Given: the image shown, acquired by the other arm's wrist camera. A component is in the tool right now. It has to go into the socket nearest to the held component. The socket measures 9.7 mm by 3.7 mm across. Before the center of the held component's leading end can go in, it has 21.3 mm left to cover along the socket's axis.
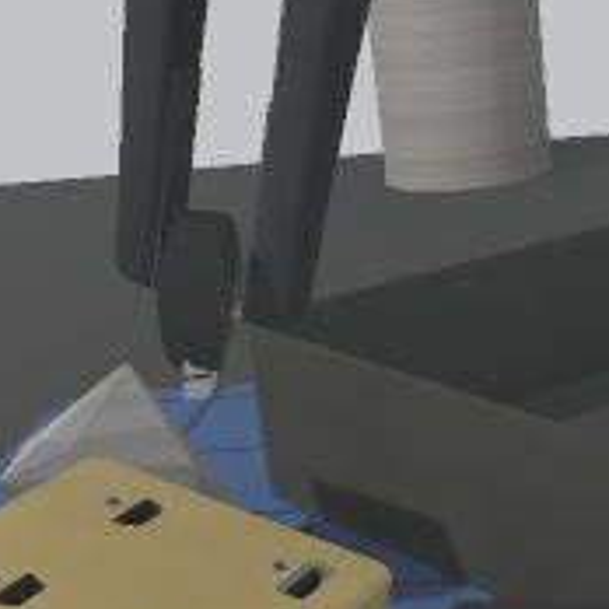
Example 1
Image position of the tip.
(202, 385)

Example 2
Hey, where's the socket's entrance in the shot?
(140, 513)

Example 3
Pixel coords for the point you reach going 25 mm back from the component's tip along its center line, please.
(199, 227)

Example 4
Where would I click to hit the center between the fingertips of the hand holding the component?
(209, 301)

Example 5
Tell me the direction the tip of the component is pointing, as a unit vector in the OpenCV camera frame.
[-0.09, 0.76, 0.64]

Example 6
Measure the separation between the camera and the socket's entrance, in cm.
29.1 cm

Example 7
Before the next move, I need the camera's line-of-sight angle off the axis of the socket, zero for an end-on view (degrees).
62 deg

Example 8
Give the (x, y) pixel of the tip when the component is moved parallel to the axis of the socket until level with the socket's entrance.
(190, 513)

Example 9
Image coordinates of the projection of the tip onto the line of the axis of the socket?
(151, 384)

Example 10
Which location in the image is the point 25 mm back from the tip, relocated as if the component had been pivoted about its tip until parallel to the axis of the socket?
(218, 220)

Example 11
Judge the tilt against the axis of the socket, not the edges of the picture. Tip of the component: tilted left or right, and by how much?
Right by 6°

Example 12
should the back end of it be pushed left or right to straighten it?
right

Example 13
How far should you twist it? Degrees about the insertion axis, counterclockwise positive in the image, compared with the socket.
-21

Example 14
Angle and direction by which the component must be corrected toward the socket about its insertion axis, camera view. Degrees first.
21° clockwise

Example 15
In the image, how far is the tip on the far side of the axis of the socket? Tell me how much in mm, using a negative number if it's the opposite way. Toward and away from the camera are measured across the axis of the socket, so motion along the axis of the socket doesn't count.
2

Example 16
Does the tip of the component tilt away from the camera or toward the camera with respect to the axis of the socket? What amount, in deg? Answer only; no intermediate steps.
away, 7 deg
